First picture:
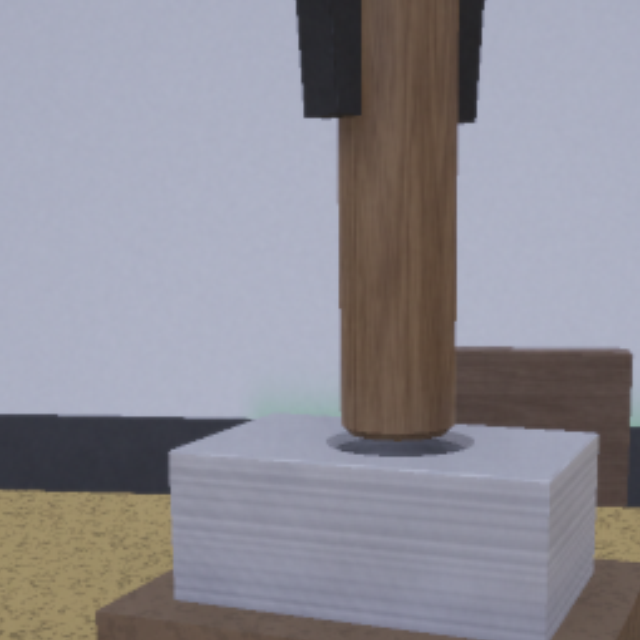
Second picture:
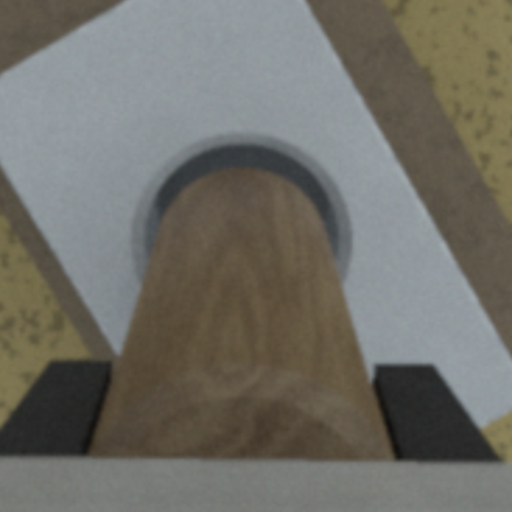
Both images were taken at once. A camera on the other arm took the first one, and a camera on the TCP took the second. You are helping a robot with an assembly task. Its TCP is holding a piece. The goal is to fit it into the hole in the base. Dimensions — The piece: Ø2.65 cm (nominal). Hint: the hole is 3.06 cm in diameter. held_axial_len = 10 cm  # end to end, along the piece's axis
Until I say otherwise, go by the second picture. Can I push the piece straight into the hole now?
Yes. It's lined up and straight, so guide it straight in.
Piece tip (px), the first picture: (398, 431)
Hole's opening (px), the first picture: (400, 441)
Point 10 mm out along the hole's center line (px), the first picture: (400, 398)
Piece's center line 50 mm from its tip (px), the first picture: (397, 211)
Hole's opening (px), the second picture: (241, 242)
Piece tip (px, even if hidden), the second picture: (241, 250)
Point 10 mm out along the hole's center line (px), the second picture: (241, 257)
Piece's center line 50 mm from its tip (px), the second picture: (241, 346)
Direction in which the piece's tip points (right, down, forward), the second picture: [0.00, -0.14, 0.99]
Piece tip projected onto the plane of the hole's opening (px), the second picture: (242, 247)
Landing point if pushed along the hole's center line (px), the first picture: (398, 440)
